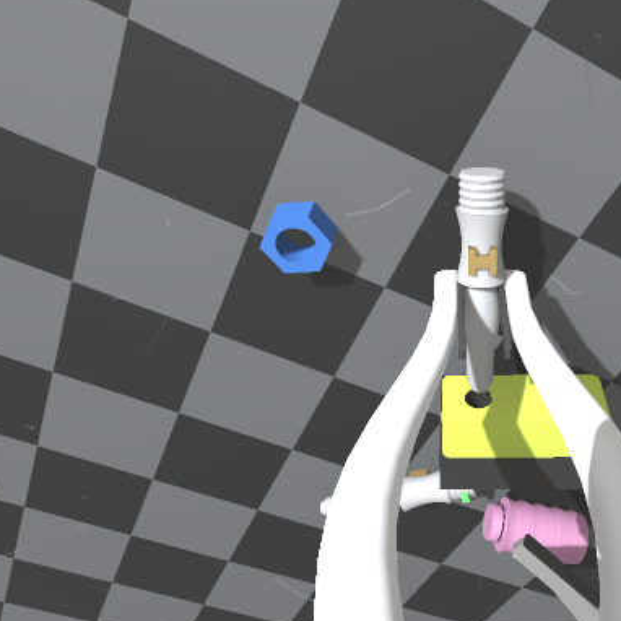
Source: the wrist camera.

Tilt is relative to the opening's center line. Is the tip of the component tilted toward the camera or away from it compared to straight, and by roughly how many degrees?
Toward the camera, 12.9°
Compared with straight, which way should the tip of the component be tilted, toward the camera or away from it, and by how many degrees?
Away from the camera, 12.9°
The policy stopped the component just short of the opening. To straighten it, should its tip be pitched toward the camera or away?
Its tip should be pitched away from the camera.
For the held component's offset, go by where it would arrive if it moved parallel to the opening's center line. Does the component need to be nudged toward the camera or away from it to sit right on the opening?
Away from it
